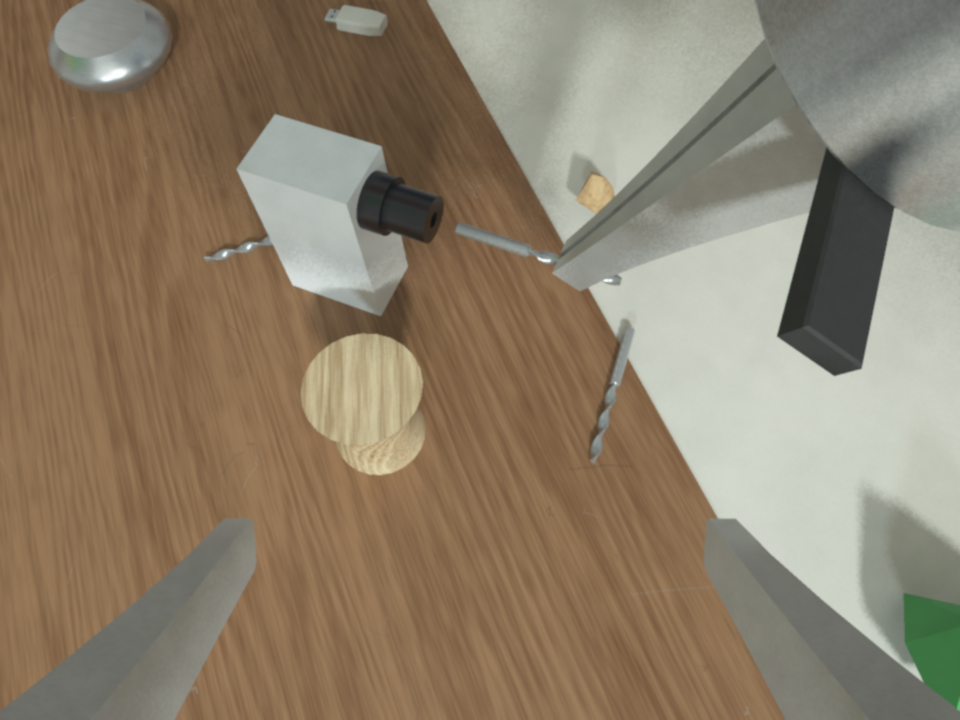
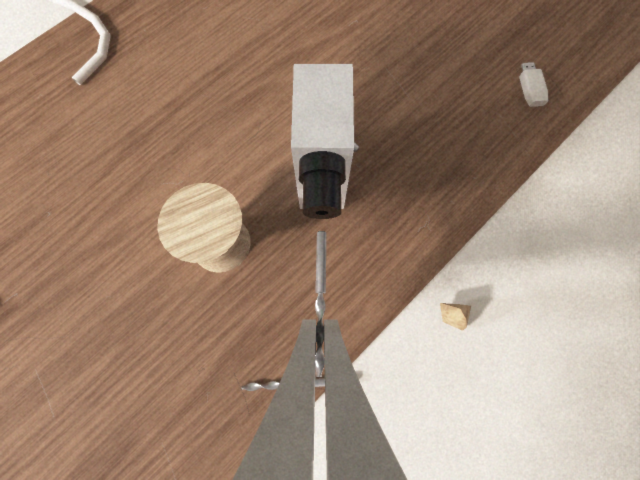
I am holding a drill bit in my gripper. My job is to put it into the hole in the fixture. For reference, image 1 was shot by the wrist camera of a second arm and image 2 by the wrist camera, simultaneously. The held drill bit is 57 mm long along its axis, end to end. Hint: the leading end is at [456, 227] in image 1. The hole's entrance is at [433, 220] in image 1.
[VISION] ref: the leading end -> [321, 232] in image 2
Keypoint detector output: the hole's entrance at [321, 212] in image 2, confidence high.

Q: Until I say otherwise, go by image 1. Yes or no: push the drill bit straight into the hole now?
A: Yes. It's lined up and straight, so push it straight in.
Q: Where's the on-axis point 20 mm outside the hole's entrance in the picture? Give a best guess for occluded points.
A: [489, 237]
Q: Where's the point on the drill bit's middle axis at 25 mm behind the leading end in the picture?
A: [527, 250]
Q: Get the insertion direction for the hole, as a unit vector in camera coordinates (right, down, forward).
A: [-0.92, -0.33, 0.20]
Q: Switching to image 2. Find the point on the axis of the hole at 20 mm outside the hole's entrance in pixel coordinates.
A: [321, 259]
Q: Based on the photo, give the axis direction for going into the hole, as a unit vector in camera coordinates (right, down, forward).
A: [0.01, -0.96, 0.27]
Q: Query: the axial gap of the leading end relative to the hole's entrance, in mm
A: 8
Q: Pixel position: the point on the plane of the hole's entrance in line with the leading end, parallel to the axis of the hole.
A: [321, 212]
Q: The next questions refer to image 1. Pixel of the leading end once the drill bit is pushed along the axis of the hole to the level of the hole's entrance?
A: [433, 220]
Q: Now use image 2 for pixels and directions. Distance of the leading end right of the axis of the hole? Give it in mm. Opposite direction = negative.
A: 0
